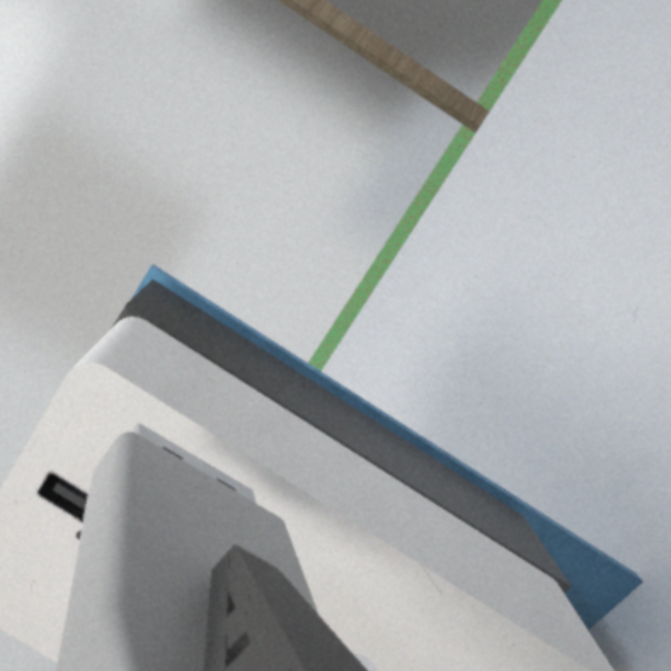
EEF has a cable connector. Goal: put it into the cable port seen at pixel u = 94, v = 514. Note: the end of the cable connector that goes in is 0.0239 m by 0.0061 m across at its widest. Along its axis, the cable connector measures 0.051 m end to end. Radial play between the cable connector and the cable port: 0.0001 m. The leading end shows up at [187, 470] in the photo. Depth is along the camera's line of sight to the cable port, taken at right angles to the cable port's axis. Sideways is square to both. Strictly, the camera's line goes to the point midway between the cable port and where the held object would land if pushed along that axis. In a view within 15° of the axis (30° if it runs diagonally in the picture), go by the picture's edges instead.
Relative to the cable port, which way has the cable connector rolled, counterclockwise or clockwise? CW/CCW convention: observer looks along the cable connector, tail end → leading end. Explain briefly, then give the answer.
Across its leading end, its midline runs from [127, 435] to [244, 503]
Matched to the cable port, that would run from [125, 438] to [246, 500]
So it's rolled about 3° clockwise
Final answer: clockwise

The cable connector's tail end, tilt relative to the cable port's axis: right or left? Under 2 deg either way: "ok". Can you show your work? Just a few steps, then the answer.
Leading end at [187, 470]
30 mm back along its center line: [202, 595]
If it were straight, that would be at [150, 595]
The difference has a component of 48.1 px right
At about 8.34 px/mm, that's 48.1 / 8.34 = 5.8 mm
Its tail end leans asin(5.8 / 30) = 11° that way, so its leading end points left
Final answer: right

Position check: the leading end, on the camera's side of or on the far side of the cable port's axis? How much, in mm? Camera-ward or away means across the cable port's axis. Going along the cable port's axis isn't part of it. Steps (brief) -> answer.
Leading end at [187, 470], cable port at [94, 514]
Gap along the axis ≈ 11.5 mm
Pushed straight in, it lands at [196, 439]
Its miss has a component of 108.4 px towards the camera
Scale that way ≈ 4.5 px/mm
Offset = 108.4 / 4.5 = 24.1 mm
Final answer: camera's side, 24.1 mm

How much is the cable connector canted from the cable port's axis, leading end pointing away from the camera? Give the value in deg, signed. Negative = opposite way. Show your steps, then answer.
Leading end at [187, 470]
30 mm back along its center line: [202, 595]
If it were straight, that would be at [150, 595]
The difference has a component of 16.8 px towards the camera
At about 6.83 px/mm, that's 16.8 / 6.83 = 2.5 mm
Its tail end leans asin(2.5 / 30) = 5° that way, so its leading end points away from the camera
Final answer: 5

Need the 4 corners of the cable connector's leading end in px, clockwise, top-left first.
[137, 421], [254, 490], [234, 516], [117, 449]

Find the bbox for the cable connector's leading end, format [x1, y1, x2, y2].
[117, 421, 254, 516]

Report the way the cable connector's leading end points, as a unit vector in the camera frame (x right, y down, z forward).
[-0.08, -0.28, 0.96]

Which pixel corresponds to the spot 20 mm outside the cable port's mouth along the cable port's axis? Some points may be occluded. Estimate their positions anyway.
[59, 582]
